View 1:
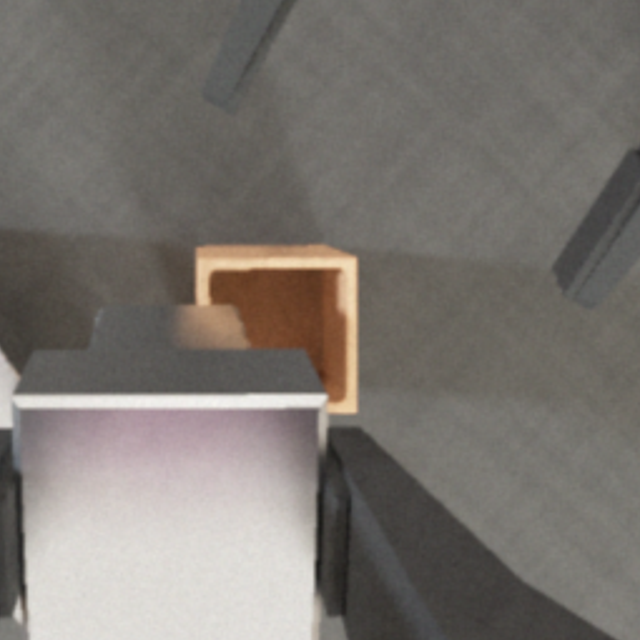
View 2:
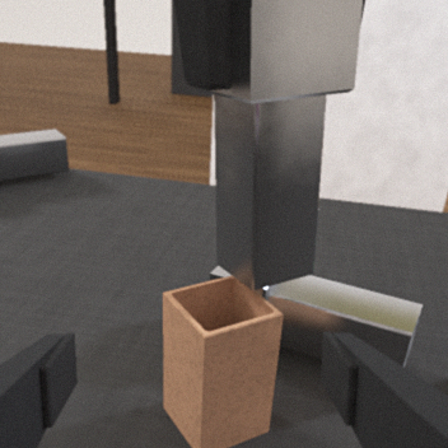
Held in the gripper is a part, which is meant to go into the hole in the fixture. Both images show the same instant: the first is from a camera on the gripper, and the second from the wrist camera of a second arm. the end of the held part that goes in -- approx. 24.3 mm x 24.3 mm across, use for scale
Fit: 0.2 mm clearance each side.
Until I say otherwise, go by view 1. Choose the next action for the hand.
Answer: Swing the part's tail end 5° up in the image, pivoting on its tip. Move the part 19.4 mm right and 5.9 mm up in the image. Then slide it straight in.
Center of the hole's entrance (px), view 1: (278, 336)
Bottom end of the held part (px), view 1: (169, 373)
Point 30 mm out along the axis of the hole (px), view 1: (292, 359)
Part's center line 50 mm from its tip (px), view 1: (169, 460)
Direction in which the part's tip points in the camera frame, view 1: [-0.01, -0.23, 0.97]
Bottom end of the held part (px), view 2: (264, 268)
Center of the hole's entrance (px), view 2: (221, 302)
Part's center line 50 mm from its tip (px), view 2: (268, 113)
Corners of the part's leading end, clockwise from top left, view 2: (215, 263), (273, 249), (315, 273), (253, 290)
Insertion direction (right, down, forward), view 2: [-0.03, 0.84, 0.54]
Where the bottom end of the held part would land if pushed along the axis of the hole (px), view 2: (263, 281)
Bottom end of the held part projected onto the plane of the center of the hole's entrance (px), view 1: (169, 369)
